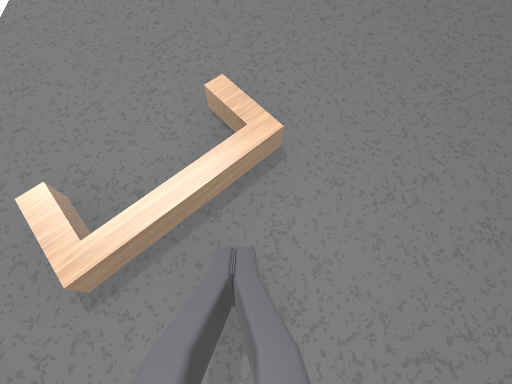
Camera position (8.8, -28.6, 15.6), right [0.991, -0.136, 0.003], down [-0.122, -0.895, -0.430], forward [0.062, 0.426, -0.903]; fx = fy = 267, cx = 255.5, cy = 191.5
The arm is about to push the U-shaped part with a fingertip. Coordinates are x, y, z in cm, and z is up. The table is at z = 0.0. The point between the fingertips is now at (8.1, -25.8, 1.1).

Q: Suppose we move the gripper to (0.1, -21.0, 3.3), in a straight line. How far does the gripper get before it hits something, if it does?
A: About 4.1 cm

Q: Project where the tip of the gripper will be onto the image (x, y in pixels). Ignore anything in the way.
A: (68, 182)

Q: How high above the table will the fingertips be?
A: 3.3 cm

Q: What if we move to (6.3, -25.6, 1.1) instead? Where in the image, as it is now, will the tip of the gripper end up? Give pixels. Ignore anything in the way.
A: (200, 264)
